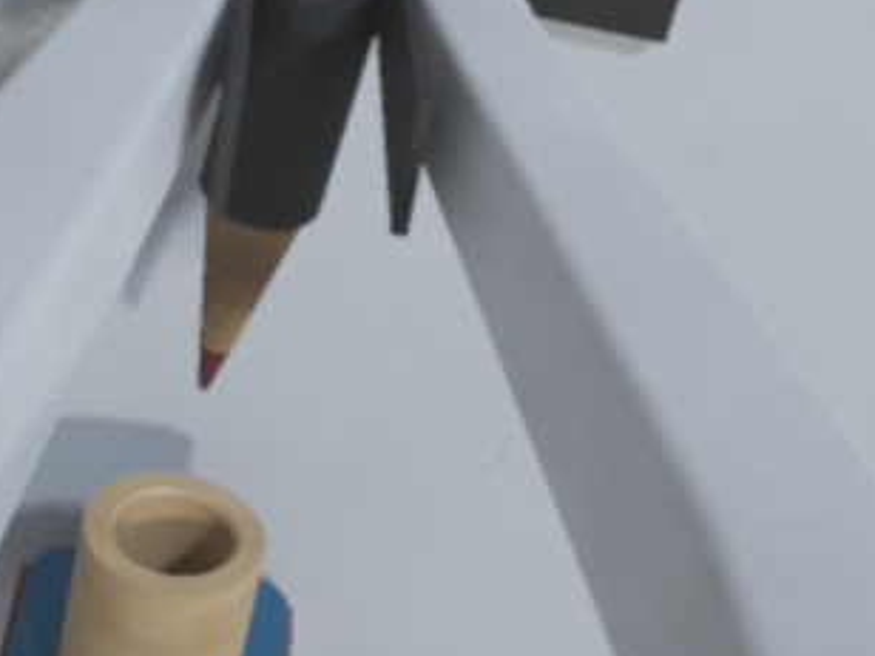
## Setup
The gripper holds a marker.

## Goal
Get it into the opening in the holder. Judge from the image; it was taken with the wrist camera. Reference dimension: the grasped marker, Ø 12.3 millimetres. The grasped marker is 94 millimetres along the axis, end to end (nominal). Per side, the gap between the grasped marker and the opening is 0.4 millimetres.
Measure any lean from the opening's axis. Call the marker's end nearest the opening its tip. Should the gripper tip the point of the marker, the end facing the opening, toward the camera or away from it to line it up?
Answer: Toward the camera

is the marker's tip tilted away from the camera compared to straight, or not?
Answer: yes

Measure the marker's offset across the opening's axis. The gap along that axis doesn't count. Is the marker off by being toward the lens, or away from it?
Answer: Away from the lens, 1 mm.

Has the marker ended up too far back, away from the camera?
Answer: Yes

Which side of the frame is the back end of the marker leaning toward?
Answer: Right

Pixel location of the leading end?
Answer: x=203, y=386

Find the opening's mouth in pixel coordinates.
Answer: x=175, y=530

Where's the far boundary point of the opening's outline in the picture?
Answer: x=183, y=492

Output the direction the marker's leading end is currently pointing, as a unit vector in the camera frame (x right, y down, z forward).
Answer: [-0.26, 0.87, 0.43]

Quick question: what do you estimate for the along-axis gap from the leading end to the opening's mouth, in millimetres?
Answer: 18

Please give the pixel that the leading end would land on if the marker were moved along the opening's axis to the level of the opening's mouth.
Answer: x=174, y=525
